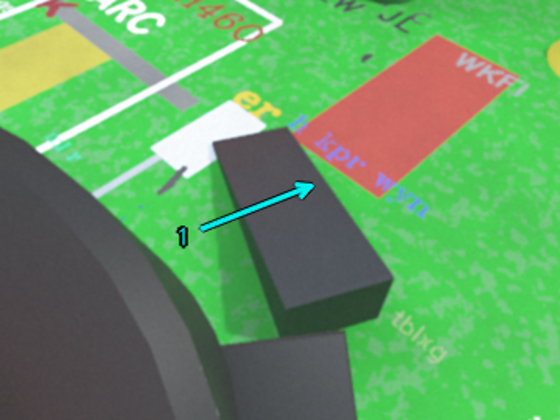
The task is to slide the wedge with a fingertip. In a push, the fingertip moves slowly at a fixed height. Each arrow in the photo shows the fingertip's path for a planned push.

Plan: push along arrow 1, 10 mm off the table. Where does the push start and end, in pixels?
From [202, 228] to [310, 186]

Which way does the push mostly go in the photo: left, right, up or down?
right

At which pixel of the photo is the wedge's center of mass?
[297, 234]

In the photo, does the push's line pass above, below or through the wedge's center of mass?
Above it

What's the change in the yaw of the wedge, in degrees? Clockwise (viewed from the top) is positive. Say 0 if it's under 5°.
45
